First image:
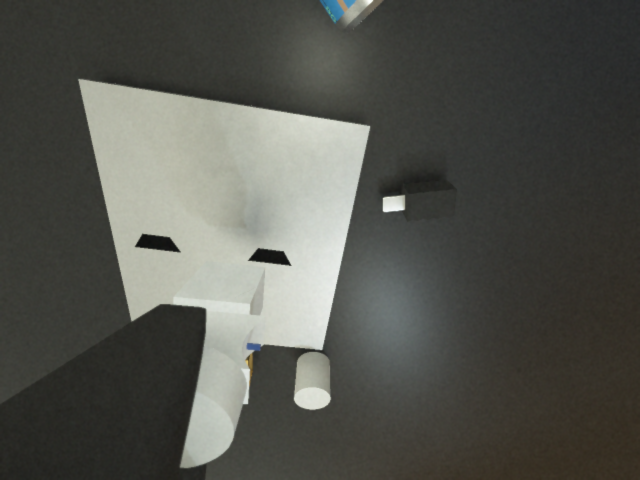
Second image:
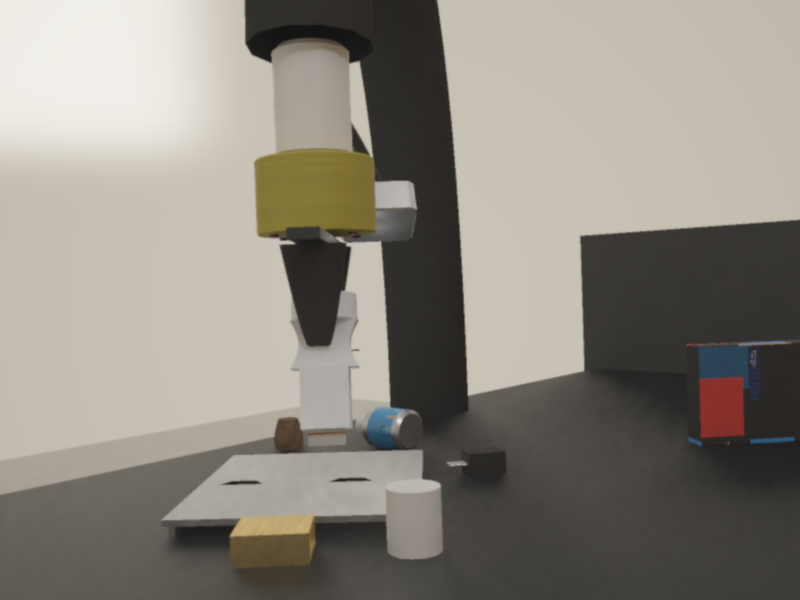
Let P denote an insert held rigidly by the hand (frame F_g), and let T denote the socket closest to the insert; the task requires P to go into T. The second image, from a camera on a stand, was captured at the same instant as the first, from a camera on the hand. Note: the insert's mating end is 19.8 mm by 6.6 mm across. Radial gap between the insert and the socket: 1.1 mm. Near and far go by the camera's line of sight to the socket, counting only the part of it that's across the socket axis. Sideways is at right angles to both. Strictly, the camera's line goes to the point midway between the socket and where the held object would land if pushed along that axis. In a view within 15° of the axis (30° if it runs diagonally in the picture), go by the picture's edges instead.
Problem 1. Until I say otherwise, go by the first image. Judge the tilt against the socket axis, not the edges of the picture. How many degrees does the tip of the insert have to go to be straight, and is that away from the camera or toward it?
12°, toward the camera
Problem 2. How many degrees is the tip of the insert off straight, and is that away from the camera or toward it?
12°, away from the camera
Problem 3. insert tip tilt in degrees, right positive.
3
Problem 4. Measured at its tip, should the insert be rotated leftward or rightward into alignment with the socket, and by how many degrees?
Leftward, 3°
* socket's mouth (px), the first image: [270, 256]
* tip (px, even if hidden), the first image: [240, 276]
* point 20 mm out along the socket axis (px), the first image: [264, 280]
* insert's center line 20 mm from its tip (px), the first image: [228, 297]
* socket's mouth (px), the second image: [351, 479]
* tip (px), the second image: [327, 445]
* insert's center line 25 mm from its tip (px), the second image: [326, 397]
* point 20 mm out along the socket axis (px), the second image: [349, 441]
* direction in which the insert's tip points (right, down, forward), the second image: [0.04, 0.98, -0.20]
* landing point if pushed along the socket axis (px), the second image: [329, 480]
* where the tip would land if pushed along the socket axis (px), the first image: [248, 255]
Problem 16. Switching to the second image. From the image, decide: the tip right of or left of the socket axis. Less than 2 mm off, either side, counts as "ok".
left
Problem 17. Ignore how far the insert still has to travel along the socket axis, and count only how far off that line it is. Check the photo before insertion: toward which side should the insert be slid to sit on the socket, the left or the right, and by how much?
The right, 12 mm
